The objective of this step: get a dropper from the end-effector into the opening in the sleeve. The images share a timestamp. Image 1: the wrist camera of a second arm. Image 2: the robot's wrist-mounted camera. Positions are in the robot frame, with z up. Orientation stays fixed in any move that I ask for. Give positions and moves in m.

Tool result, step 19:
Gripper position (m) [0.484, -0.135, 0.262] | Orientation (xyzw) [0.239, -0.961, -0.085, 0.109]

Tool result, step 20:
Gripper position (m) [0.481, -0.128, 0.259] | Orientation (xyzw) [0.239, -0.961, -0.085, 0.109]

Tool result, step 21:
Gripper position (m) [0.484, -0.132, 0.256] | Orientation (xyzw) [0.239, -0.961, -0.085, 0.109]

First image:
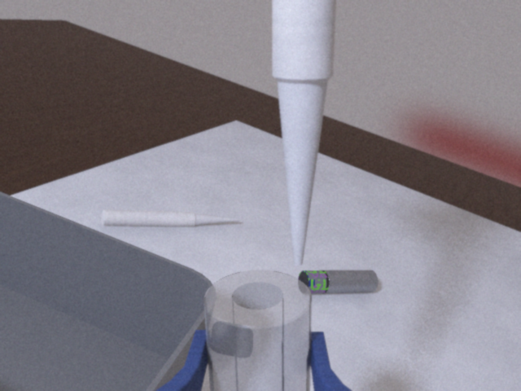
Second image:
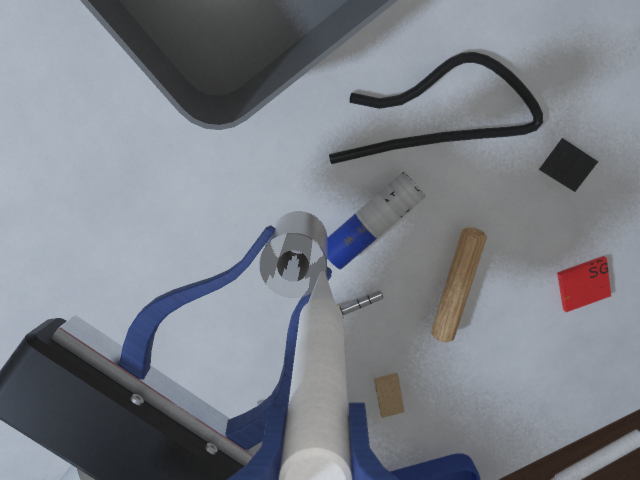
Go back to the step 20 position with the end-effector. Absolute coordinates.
[0.481, -0.128, 0.259]
